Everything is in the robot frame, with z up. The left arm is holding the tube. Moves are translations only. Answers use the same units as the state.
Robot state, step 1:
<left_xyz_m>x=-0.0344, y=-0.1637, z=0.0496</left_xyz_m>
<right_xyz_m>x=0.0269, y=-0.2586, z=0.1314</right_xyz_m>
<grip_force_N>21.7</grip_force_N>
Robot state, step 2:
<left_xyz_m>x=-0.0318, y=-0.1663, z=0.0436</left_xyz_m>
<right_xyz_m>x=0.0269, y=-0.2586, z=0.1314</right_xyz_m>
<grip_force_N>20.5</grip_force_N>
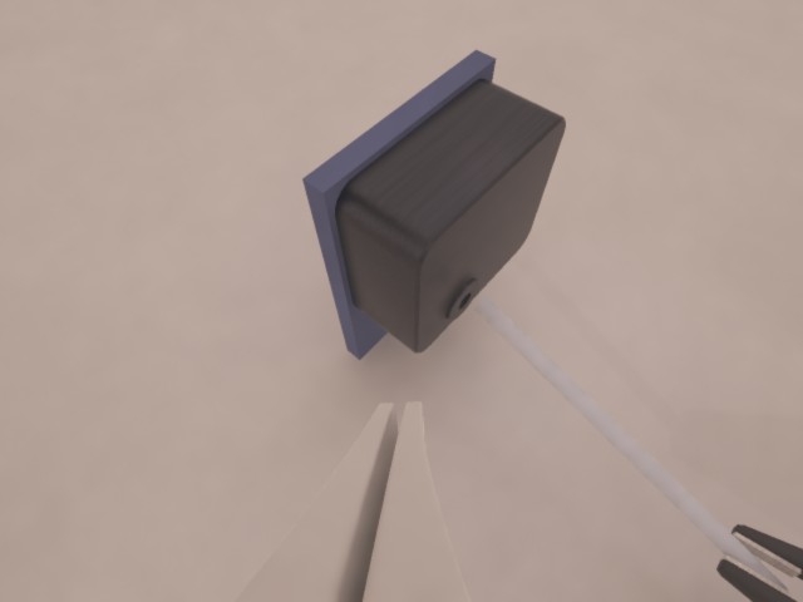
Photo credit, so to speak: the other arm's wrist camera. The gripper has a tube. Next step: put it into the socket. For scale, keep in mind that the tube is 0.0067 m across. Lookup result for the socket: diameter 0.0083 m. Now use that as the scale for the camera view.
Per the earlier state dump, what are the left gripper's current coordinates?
x=-0.0318, y=-0.1663, z=0.0436
